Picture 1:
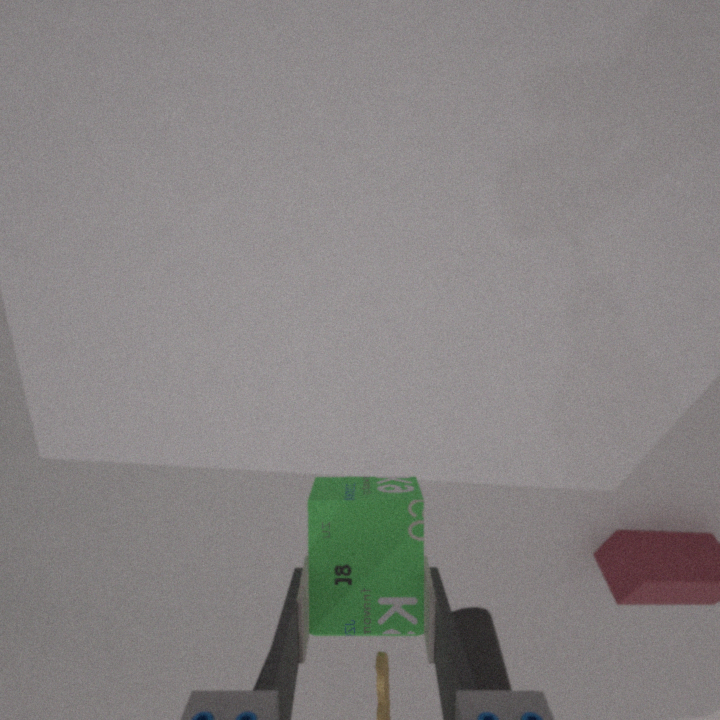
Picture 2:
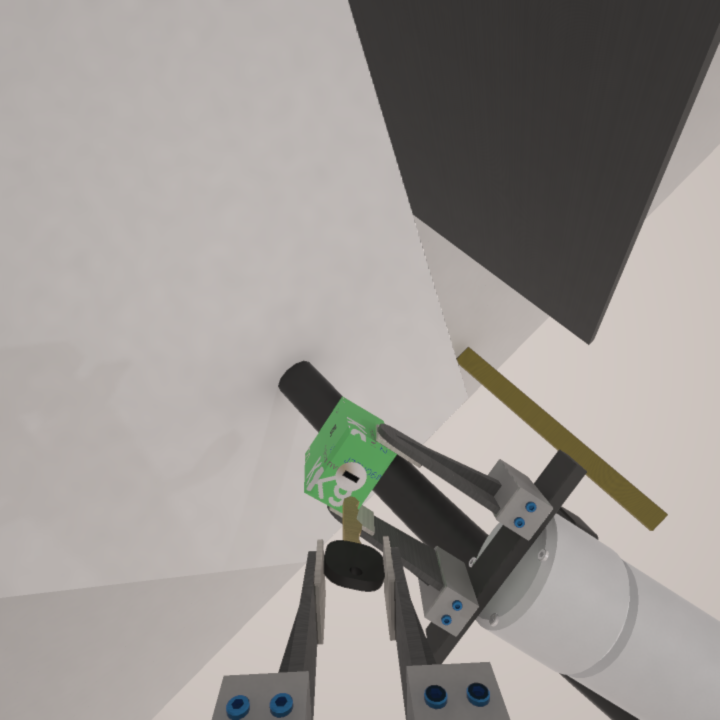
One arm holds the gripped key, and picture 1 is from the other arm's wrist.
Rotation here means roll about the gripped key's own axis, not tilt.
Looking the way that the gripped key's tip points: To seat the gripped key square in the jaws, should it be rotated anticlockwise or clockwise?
Anticlockwise
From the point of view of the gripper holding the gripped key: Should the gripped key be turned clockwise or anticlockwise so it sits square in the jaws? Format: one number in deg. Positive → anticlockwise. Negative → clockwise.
16
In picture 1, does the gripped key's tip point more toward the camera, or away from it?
Toward
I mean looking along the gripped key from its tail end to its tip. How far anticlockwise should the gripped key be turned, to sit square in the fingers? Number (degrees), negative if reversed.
16
